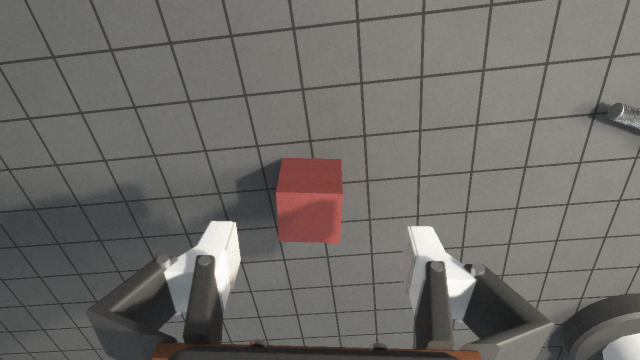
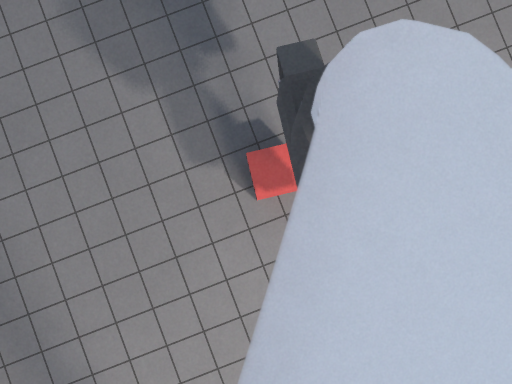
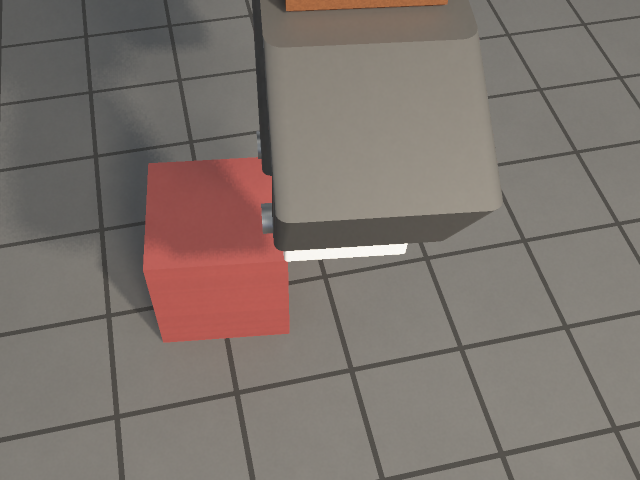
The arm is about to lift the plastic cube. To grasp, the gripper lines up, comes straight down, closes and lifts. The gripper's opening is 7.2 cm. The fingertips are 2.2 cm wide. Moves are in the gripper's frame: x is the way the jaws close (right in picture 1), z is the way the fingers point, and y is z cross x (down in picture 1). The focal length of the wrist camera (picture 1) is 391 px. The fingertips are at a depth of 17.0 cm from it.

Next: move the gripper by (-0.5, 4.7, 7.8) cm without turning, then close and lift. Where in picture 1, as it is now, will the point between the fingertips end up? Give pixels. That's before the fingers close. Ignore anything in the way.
(314, 213)

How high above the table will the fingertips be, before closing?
0.8 cm

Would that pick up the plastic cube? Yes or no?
Yes

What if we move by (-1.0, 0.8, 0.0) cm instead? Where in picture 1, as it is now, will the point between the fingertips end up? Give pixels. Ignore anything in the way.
(297, 256)

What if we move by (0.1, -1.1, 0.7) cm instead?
(324, 213)
